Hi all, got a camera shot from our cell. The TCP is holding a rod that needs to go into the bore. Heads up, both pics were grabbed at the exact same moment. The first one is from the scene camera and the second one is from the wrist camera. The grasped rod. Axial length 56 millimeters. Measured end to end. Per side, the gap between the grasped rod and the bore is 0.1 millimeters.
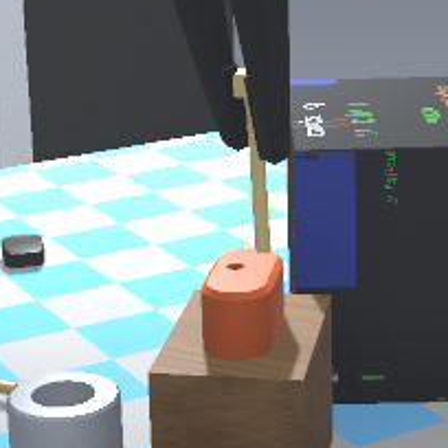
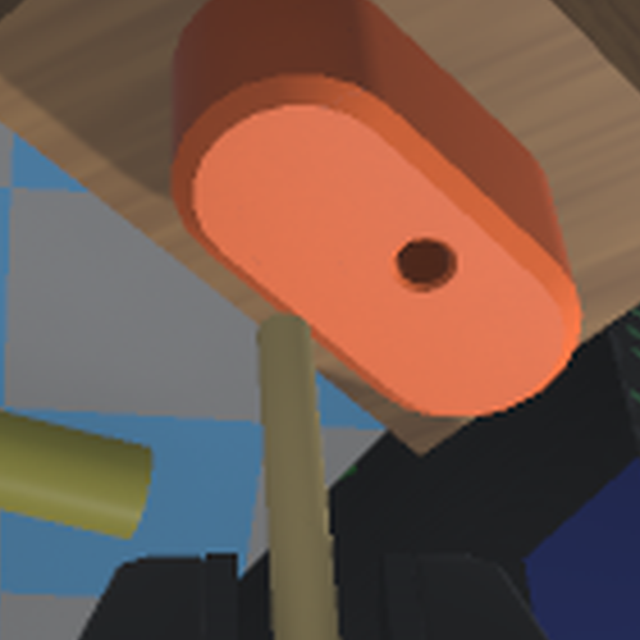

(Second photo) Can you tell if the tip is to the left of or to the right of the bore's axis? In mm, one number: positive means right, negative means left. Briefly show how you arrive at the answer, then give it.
Tip at (284, 335), bore at (423, 264)
Gap along the axis ≈ 7.9 mm
Pushed straight in, it lands at (280, 280)
Its miss has a component of 144.4 px left
Scale that way ≈ 11.38 px/mm
Offset = 144.4 / 11.38 = 12.7 mm
Answer: -12.7
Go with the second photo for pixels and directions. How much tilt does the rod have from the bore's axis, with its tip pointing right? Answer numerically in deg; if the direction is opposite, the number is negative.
0
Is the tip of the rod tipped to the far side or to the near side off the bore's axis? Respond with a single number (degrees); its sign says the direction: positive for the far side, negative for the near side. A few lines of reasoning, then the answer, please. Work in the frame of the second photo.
If it were straight, the rod would be seen about 38° from end-on
It's seen about 36° from end-on
Its rear end leans 38 - 36 = 2° to the near side, so its tip points to the far side
Answer: 2
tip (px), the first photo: (263, 251)
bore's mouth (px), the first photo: (235, 266)
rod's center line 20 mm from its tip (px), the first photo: (259, 188)
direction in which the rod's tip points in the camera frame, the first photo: [0.07, 0.96, 0.29]
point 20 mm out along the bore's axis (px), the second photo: (447, 411)
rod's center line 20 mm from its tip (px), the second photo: (295, 486)
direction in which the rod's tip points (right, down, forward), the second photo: [-0.02, -0.70, 0.71]
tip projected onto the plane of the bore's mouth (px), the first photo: (263, 276)
